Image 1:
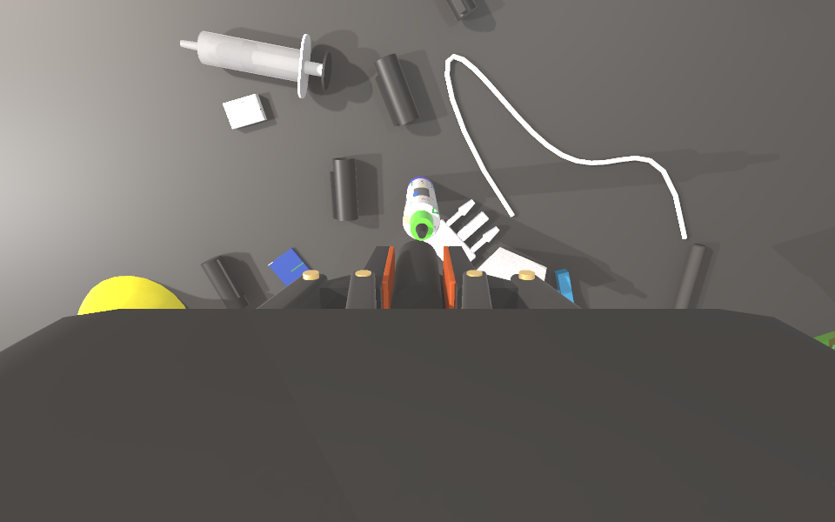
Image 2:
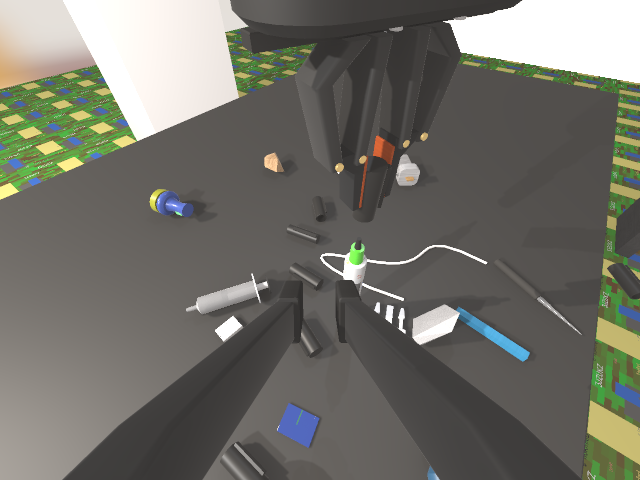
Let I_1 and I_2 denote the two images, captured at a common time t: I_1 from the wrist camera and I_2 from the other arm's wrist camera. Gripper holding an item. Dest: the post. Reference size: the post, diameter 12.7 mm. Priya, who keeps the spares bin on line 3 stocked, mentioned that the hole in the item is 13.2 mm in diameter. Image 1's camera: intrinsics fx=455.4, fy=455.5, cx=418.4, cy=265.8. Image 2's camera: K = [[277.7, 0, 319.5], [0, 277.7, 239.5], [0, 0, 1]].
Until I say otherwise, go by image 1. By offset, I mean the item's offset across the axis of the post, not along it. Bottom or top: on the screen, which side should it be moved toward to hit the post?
top
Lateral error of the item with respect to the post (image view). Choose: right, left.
Left
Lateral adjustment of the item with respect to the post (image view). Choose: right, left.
Right
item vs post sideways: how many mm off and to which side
2 mm, left
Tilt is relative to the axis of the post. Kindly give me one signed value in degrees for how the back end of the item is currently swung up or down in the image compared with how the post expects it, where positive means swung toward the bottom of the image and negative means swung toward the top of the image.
+4°
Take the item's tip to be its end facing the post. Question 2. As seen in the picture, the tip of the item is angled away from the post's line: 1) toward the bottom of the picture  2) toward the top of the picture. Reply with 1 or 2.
2
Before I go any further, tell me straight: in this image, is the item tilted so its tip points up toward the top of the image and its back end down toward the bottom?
Yes
